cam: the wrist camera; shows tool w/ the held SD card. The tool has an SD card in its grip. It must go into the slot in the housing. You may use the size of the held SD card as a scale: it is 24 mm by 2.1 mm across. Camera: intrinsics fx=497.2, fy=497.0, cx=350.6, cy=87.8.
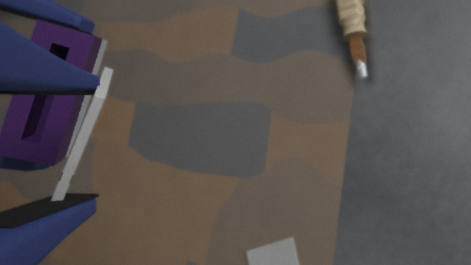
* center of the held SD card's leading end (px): (91, 110)
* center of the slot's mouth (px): (45, 93)
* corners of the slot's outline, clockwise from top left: (51, 42), (69, 47), (38, 144), (20, 140)
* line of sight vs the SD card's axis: 15.4°
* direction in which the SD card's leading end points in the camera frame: [-0.38, -0.22, 0.90]
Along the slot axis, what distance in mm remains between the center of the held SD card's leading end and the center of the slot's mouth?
Can't tell exactly when looking along the axis: about 0 to 15 mm. A look from the side would settle it.
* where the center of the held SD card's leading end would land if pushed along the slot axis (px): (93, 109)
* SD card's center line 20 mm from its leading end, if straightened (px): (76, 116)
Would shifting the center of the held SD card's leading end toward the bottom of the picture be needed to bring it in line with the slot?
no
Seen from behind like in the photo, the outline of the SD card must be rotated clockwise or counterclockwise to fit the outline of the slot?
counterclockwise
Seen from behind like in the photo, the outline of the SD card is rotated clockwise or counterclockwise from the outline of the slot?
clockwise
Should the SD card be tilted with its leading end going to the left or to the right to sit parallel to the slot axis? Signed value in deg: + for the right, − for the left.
4.0
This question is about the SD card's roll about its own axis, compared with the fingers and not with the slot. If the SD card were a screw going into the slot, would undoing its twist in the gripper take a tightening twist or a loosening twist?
It would take a loosening twist of 19.1 degrees.
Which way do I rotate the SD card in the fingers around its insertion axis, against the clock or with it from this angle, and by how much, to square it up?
Against the clock, 19.1°
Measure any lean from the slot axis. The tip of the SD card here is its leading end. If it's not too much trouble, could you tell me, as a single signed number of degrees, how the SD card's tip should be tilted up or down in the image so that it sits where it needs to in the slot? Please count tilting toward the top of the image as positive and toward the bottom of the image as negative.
-10.7°
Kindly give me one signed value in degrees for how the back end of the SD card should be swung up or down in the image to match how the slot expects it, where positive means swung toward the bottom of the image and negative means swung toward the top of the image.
-10.7°
